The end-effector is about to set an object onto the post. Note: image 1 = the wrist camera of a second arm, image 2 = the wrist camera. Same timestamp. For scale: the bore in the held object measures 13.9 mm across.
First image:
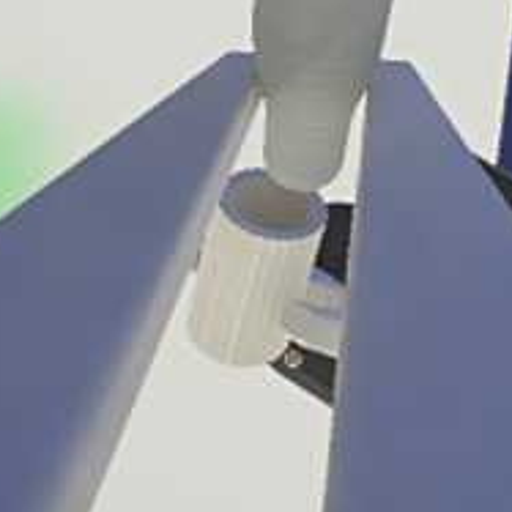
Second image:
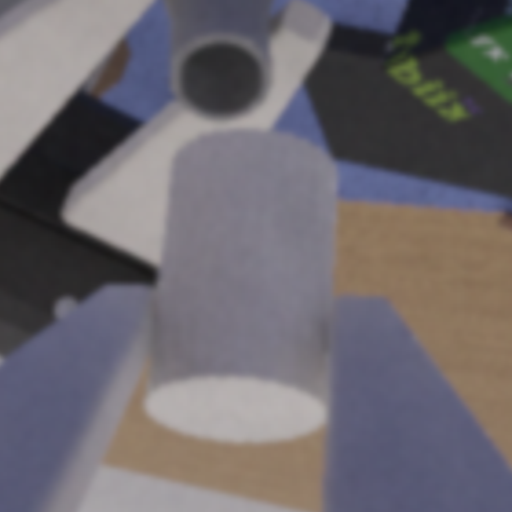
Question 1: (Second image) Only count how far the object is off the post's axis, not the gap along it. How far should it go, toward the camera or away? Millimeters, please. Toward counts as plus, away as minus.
+2.4 mm
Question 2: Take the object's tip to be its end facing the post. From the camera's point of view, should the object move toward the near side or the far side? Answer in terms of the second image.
Toward the near side.
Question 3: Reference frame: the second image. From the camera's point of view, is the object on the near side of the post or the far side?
The far side.
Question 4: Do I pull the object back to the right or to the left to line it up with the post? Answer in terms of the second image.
left
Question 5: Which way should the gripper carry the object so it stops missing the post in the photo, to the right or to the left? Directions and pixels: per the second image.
It should carry it to the left.
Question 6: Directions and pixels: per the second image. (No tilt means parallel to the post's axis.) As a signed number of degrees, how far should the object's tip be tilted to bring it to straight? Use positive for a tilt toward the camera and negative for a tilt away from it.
-26.0°
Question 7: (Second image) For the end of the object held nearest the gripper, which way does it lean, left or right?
left
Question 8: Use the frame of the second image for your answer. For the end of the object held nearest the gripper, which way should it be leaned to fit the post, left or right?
right
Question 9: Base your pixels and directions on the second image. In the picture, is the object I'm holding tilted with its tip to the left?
No
